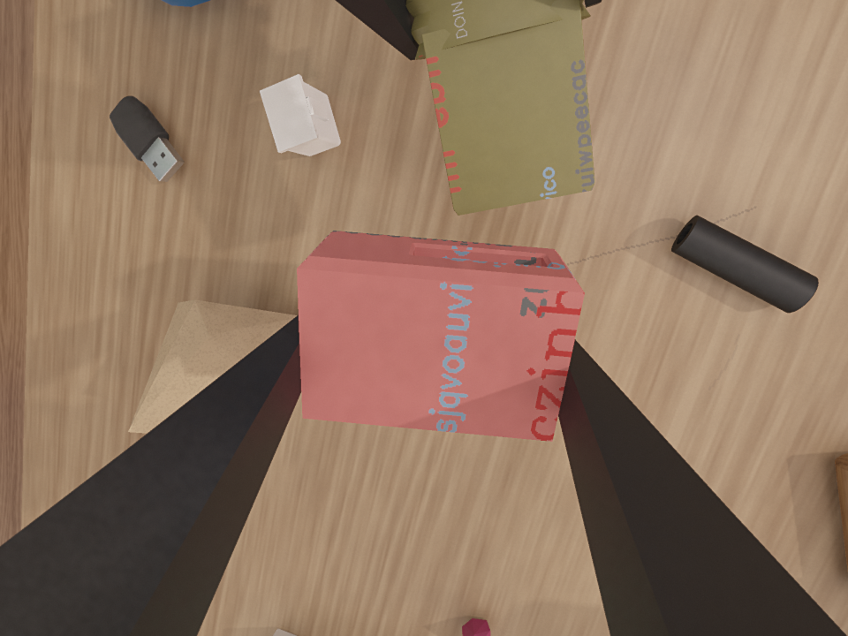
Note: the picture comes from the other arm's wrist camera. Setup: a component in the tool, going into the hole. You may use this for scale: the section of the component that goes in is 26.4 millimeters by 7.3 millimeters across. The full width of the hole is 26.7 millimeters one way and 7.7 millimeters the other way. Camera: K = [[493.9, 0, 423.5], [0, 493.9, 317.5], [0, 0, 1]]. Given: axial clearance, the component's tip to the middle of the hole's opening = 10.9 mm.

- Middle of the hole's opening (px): (480, 254)
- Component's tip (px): (522, 200)
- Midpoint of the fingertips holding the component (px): (500, 14)
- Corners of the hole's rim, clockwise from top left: (415, 243), (543, 254), (549, 265), (412, 254)
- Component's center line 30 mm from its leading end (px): (499, 29)
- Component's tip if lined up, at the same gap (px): (486, 199)
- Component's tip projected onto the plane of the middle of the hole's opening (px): (513, 254)
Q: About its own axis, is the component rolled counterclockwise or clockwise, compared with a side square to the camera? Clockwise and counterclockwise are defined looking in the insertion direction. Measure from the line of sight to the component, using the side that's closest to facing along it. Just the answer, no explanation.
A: Counterclockwise
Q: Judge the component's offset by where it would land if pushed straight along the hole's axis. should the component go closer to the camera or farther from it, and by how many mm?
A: closer to the camera, 3 mm
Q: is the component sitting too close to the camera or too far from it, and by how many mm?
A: too far from the camera, 3 mm
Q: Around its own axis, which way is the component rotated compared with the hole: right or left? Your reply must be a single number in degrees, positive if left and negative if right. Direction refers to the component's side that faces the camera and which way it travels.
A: 3
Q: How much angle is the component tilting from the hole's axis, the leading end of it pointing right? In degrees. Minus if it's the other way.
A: 16
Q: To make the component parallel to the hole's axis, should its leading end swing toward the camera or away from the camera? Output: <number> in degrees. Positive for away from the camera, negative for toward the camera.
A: 1
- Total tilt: 16 deg
